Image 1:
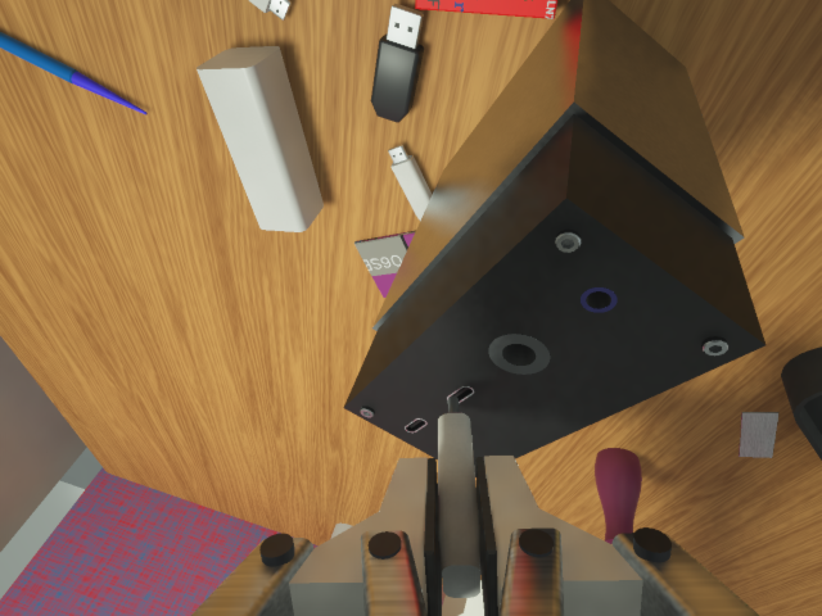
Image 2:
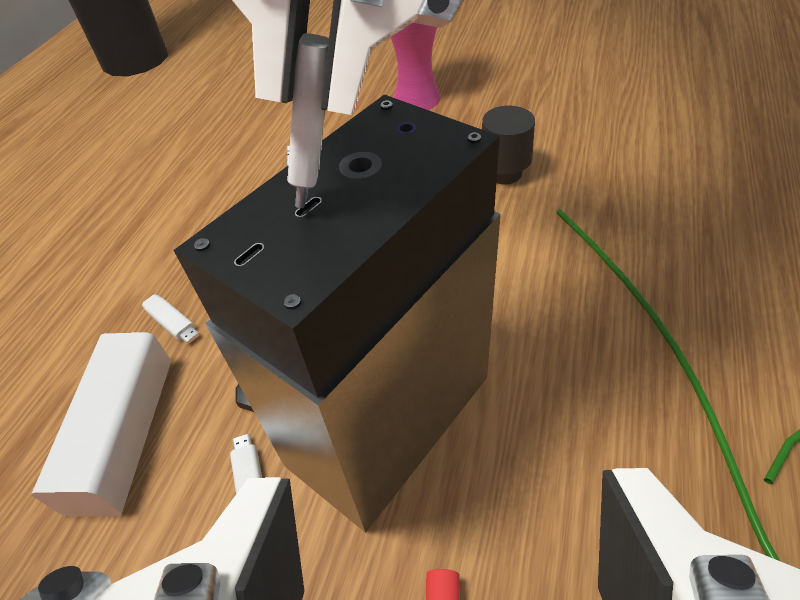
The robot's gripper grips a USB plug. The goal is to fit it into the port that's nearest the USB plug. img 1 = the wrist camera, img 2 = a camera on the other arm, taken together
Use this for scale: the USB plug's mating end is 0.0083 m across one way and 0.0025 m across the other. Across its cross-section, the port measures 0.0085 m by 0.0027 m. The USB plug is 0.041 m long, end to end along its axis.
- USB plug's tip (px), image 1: (453, 408)
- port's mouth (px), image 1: (460, 395)
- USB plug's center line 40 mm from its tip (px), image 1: (461, 573)
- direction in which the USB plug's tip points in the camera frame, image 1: [0.03, -0.53, 0.85]
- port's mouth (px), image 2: (308, 206)
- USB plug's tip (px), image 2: (301, 201)
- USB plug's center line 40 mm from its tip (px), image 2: (314, 47)
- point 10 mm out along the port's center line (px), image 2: (300, 177)
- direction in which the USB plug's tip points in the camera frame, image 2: [-0.18, 0.77, 0.61]
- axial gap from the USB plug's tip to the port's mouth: 3.2 mm
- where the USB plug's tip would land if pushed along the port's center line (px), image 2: (303, 210)
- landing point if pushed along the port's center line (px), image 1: (456, 397)
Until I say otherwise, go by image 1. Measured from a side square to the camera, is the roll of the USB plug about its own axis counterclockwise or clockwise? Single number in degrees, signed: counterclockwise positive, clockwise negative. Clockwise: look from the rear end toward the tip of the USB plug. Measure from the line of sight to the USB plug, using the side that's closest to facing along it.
0
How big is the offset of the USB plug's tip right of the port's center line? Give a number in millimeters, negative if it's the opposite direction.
-0.8
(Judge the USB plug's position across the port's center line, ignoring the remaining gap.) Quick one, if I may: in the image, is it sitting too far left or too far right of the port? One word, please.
left
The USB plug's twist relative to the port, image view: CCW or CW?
CCW
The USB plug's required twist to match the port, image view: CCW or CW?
CW
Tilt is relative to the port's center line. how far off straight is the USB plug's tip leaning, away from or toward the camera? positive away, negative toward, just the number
+15°
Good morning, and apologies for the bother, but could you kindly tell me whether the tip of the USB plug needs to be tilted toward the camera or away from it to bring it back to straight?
Toward
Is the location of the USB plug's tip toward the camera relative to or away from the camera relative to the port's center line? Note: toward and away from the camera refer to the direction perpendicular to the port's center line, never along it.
away
